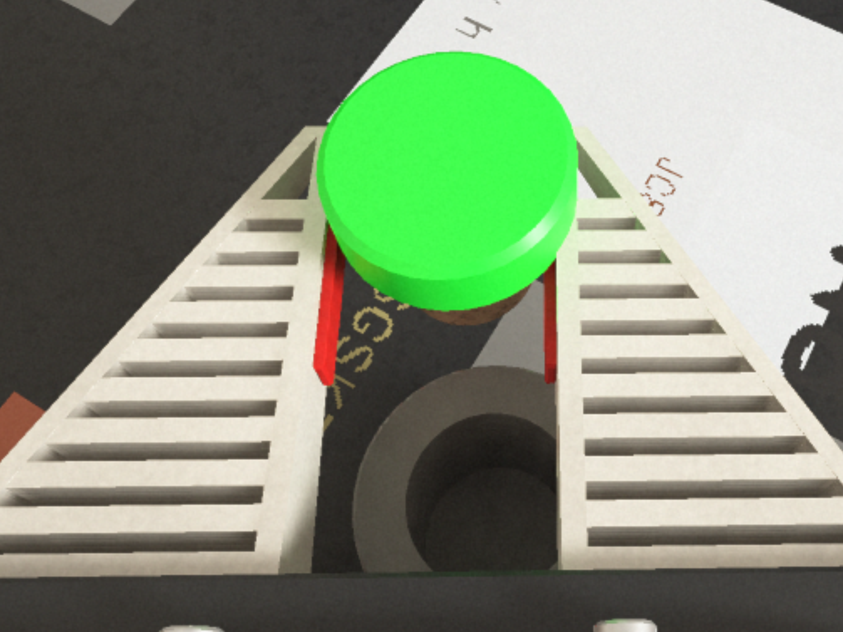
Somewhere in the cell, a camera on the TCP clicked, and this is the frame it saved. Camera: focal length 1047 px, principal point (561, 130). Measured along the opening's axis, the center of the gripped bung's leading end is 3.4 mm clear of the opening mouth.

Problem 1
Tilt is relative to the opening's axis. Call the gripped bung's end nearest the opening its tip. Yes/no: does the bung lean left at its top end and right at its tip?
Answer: yes

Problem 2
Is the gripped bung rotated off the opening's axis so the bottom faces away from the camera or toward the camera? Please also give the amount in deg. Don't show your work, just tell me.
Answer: 0°

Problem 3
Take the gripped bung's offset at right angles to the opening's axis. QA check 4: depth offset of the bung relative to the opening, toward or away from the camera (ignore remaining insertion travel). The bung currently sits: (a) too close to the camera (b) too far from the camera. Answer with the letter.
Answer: b

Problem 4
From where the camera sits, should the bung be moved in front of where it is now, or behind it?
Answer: in front

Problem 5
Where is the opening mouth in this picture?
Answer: (492, 499)

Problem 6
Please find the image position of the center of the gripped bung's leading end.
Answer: (469, 260)

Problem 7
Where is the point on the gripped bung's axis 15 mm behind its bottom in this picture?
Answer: (457, 206)

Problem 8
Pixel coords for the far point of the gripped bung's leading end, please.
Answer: (461, 201)

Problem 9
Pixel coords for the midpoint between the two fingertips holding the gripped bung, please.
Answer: (448, 139)

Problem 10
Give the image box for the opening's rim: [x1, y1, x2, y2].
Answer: [405, 413, 578, 592]

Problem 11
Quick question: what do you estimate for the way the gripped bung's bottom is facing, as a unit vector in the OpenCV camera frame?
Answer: [0.01, 0.51, 0.86]

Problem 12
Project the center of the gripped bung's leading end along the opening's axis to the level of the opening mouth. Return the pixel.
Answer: (470, 271)
